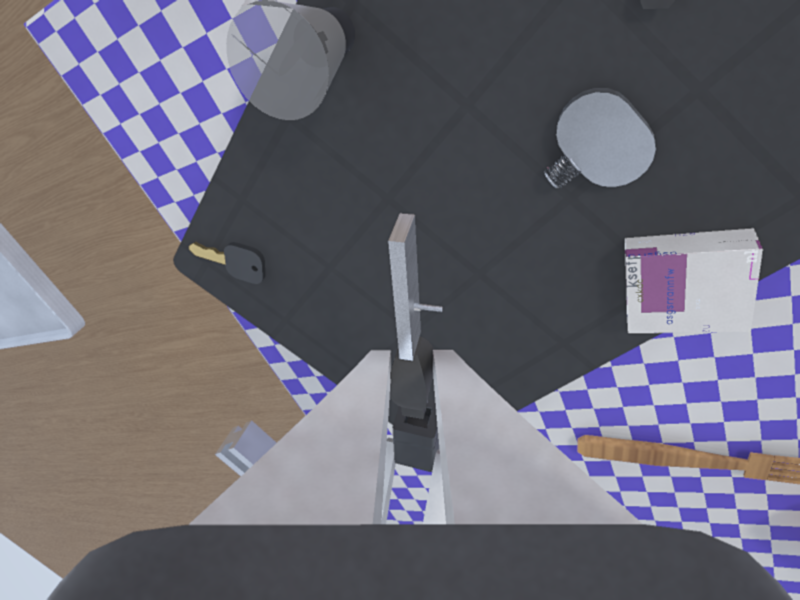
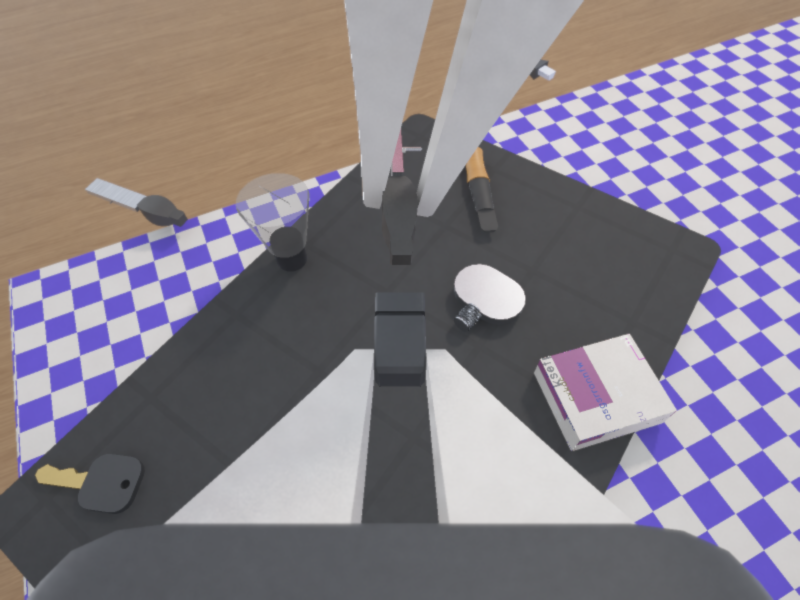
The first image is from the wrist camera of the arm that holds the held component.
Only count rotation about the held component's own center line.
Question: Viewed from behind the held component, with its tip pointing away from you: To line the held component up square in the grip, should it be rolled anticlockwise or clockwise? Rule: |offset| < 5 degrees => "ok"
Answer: Anticlockwise

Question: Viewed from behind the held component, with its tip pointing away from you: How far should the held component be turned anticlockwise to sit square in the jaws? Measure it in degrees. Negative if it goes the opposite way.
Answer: 13.0

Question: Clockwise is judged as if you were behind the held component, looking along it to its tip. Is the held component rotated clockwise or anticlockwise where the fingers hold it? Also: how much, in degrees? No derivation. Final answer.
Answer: 13.0 degrees clockwise

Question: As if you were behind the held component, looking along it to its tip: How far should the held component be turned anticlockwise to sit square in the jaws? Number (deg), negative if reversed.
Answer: 13.0
